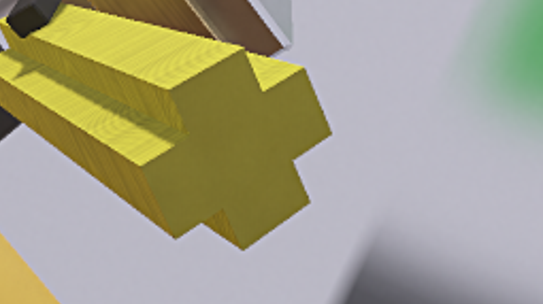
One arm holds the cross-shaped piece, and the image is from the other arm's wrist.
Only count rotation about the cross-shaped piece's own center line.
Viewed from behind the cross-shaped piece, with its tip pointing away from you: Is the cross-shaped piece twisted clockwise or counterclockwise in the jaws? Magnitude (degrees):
13.8 degrees counterclockwise
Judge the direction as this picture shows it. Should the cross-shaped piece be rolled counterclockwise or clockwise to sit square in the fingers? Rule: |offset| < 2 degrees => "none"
counterclockwise
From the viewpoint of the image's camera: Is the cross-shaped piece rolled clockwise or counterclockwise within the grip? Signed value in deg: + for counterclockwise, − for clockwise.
-13.8
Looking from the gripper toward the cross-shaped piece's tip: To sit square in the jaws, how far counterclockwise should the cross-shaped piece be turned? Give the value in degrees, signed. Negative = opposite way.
-13.8
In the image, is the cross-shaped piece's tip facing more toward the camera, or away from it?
toward
